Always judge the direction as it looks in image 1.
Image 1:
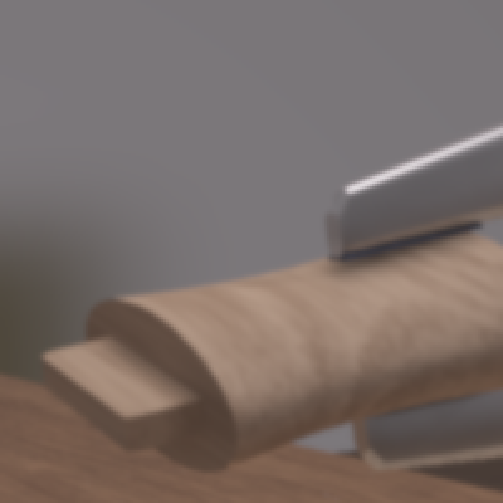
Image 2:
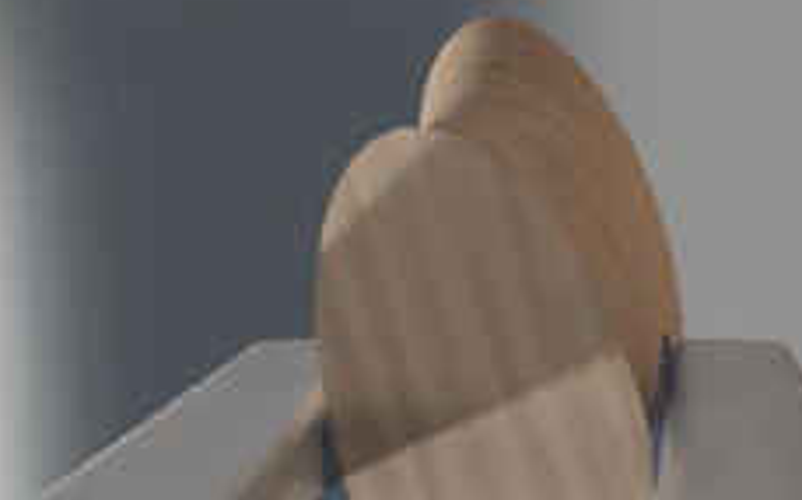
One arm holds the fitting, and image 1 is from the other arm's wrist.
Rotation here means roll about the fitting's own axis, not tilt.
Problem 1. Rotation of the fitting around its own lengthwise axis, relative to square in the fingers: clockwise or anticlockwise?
clockwise

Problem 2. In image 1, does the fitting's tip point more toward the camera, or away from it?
toward

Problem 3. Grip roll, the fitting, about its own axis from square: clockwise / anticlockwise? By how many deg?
14° clockwise
